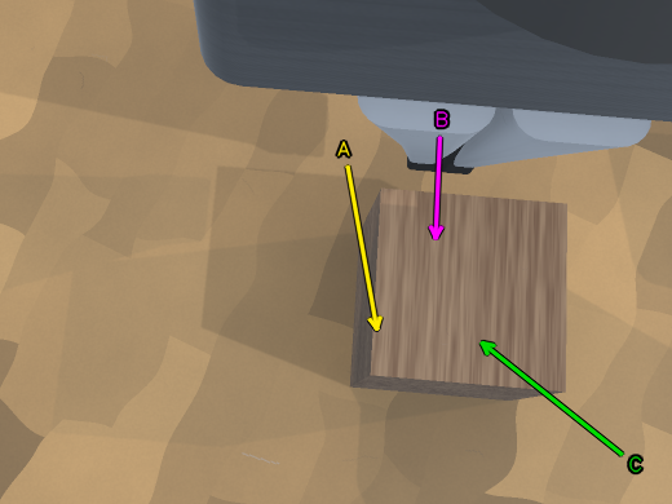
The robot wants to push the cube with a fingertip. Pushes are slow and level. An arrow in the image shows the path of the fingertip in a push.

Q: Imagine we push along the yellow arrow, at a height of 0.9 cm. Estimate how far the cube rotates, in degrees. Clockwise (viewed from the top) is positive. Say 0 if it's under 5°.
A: -47

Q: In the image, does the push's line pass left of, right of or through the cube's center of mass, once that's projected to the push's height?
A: Left of it

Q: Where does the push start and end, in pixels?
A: From (347, 166) to (376, 328)
